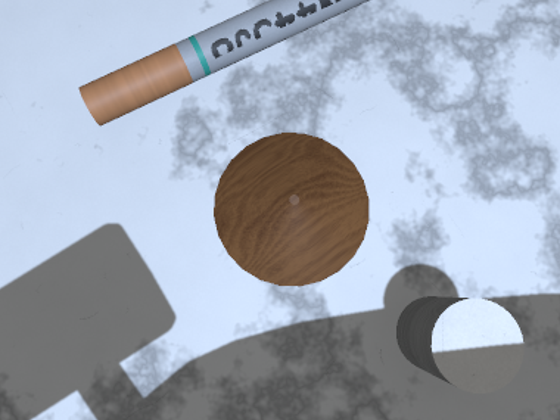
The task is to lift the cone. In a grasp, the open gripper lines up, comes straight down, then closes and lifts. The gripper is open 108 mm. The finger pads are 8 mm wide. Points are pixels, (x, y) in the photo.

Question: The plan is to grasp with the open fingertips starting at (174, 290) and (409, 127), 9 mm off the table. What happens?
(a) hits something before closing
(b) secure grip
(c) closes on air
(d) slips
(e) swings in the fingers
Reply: d
